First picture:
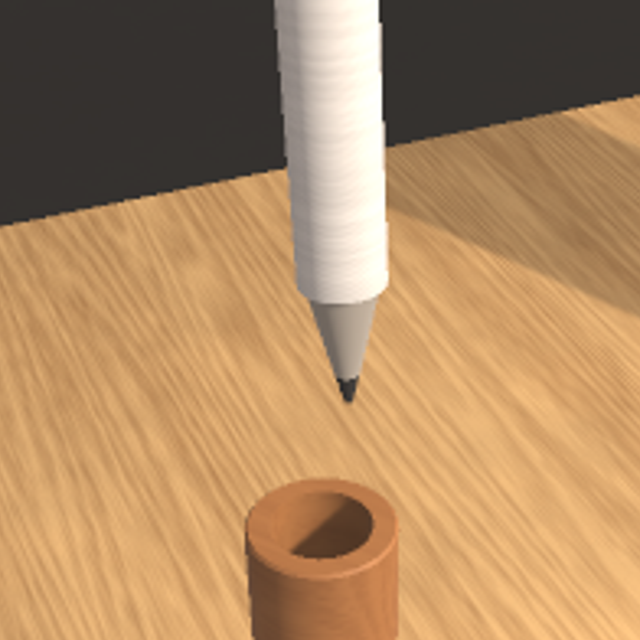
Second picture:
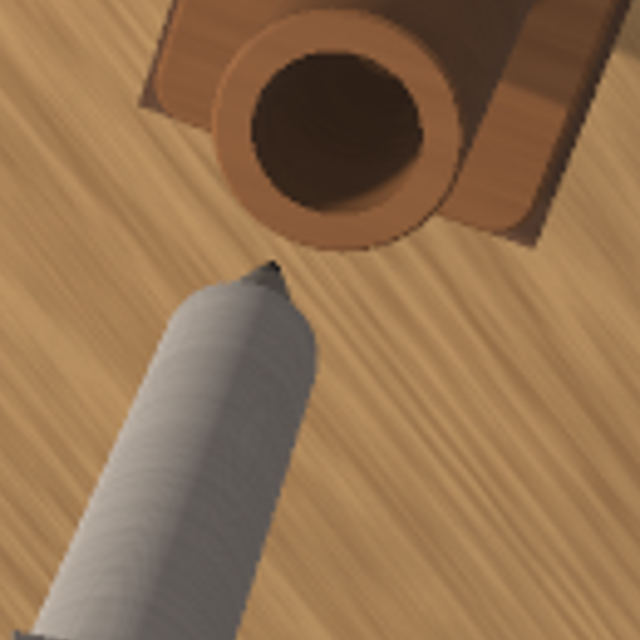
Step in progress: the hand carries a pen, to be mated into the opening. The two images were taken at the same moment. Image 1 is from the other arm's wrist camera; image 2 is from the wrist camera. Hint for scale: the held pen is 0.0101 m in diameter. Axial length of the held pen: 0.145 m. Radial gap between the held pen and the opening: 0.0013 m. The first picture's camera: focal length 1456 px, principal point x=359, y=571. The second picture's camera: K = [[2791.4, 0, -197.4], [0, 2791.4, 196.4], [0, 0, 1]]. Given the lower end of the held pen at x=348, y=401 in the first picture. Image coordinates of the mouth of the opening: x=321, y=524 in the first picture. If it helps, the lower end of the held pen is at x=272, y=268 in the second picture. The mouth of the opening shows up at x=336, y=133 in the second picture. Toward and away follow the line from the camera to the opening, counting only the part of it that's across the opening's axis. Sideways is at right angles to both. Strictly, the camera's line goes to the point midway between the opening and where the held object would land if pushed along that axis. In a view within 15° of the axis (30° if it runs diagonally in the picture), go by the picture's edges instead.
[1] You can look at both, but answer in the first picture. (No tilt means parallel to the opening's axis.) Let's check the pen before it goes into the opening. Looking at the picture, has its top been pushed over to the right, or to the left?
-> Left
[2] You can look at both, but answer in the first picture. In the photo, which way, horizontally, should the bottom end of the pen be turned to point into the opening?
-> Left
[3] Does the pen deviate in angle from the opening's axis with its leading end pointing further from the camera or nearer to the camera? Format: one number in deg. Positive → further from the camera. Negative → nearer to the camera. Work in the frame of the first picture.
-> -3
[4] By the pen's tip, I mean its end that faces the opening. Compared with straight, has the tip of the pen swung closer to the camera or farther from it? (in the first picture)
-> closer
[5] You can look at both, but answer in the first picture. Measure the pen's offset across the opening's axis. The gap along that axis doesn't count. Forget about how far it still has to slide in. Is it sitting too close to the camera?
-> No
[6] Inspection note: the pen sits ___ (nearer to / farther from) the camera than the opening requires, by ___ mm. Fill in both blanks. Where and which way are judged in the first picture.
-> Farther from, 5 mm
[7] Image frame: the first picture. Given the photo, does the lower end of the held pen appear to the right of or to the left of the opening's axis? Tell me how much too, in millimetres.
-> 4 mm right
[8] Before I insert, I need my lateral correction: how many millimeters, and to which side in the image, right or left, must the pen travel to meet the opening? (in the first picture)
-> 4 mm, left
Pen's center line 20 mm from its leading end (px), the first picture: x=340, y=244
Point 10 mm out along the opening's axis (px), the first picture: x=319, y=458
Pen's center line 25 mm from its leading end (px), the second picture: x=218, y=412
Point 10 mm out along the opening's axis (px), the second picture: x=313, y=172
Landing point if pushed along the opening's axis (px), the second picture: x=307, y=207
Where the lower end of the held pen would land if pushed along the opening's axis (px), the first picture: x=350, y=497
